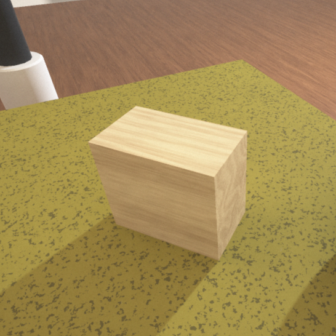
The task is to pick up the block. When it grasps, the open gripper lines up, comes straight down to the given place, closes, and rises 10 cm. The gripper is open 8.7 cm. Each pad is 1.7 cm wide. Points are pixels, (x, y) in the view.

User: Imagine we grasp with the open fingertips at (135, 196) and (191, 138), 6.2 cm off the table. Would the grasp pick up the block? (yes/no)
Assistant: yes
